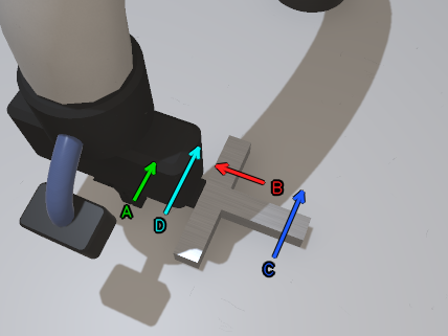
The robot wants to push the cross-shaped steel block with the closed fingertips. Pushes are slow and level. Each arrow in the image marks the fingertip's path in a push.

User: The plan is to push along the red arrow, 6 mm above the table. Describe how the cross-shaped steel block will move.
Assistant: It slides, and turns counterclockwise by about 20° (seen from above).
